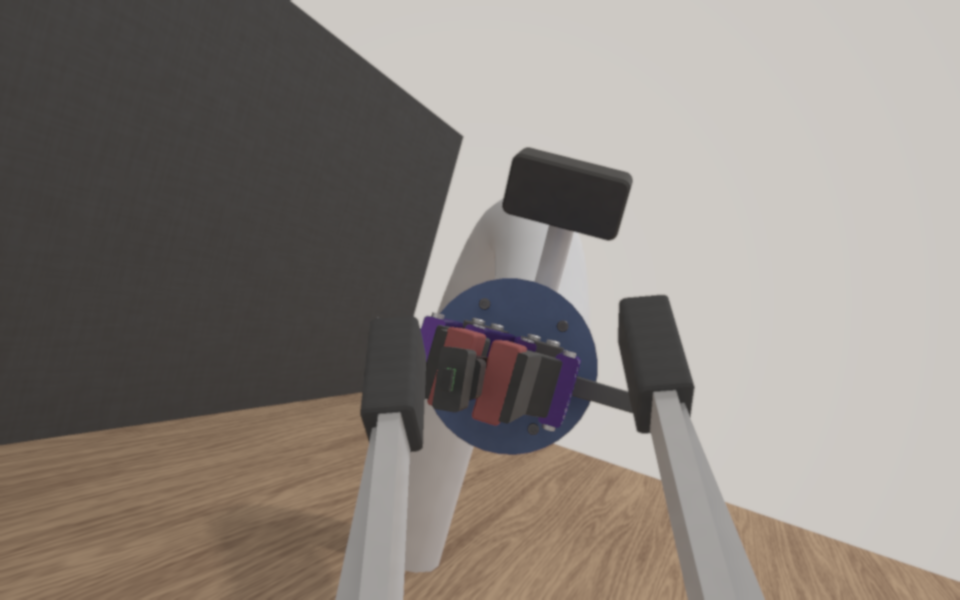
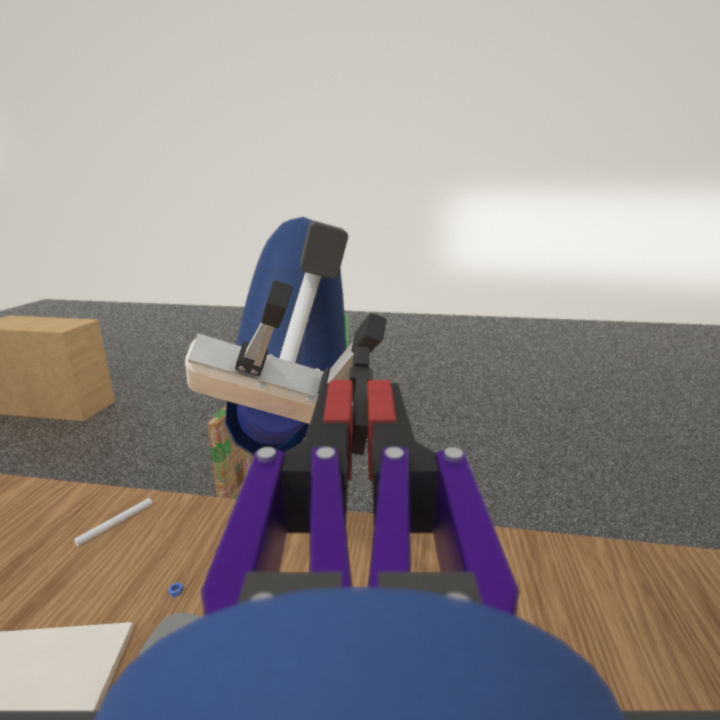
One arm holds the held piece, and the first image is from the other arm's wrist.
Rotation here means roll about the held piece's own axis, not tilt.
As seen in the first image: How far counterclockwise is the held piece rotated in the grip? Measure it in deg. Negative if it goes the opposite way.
7
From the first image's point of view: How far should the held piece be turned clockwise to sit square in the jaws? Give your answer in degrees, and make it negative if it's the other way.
7
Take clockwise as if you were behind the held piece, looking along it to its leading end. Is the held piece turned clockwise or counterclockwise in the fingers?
clockwise
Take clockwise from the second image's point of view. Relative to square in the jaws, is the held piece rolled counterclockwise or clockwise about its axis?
clockwise
